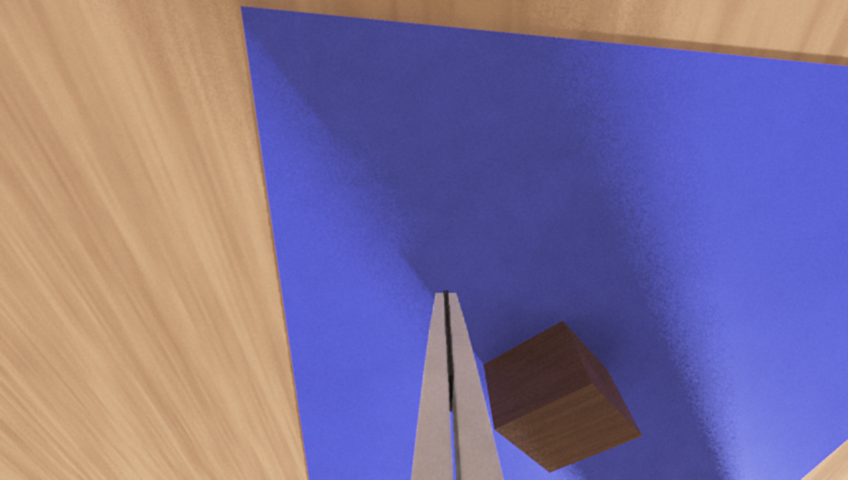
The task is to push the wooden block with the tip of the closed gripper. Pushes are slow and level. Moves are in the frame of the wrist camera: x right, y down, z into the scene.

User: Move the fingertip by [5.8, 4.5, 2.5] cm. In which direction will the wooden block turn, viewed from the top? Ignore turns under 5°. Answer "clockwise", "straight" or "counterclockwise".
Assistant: clockwise

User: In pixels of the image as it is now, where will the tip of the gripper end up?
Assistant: [586, 408]

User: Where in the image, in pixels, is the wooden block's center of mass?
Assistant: [556, 397]

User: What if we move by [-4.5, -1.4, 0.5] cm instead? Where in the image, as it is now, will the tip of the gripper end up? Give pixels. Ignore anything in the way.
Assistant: [312, 264]

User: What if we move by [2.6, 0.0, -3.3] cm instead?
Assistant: [565, 335]

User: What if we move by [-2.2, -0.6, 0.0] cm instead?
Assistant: [378, 290]

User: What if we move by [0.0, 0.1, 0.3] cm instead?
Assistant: [444, 310]

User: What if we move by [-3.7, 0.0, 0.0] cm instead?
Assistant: [333, 308]
